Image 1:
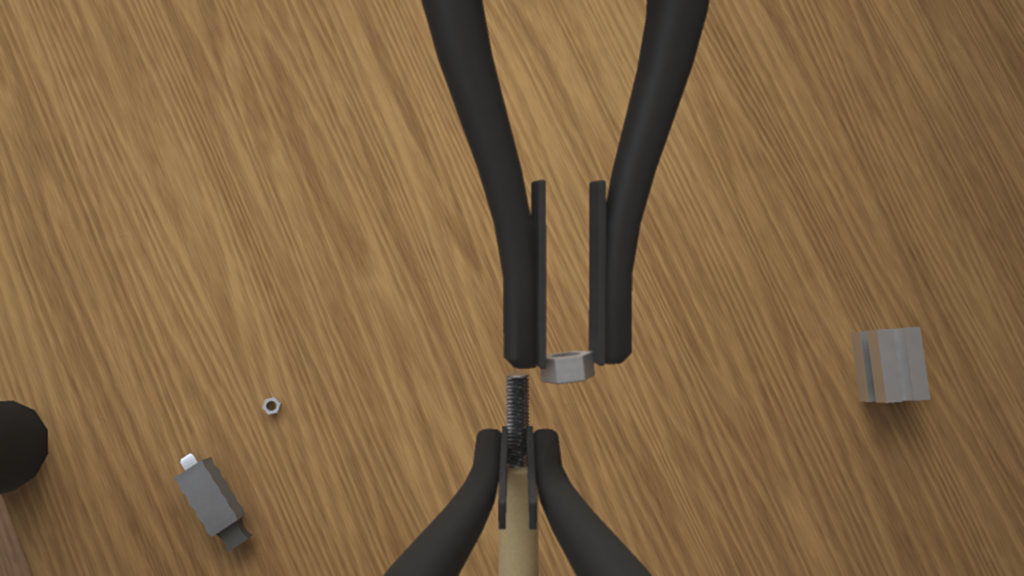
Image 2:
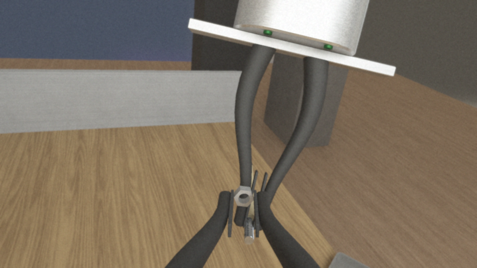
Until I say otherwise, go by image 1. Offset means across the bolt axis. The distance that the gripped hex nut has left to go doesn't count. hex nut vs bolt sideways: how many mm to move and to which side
11.5 mm, left
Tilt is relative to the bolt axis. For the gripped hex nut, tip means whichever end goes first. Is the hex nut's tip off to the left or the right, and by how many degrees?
The right, 6.1°
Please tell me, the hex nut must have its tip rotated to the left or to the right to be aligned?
To the left.
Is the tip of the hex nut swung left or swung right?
It's swung right.
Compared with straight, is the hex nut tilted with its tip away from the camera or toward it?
It's tilted with its tip toward the camera.
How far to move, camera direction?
30.5 mm away from the camera.
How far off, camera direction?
30.5 mm too close to the camera.
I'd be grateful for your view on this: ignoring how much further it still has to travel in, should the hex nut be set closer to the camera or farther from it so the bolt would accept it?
farther
